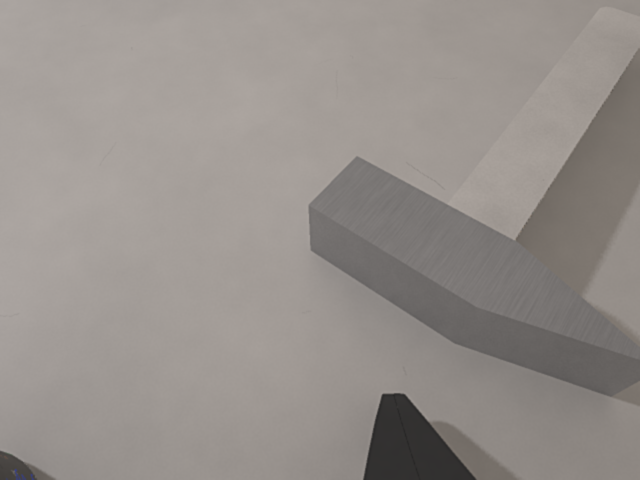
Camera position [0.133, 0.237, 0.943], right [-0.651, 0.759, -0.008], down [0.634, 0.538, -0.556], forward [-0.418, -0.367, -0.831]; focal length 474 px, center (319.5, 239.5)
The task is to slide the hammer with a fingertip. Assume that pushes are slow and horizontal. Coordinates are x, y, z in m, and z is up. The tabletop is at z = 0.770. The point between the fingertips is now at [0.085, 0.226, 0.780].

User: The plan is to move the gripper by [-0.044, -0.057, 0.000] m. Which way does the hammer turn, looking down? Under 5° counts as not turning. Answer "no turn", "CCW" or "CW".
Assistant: CW
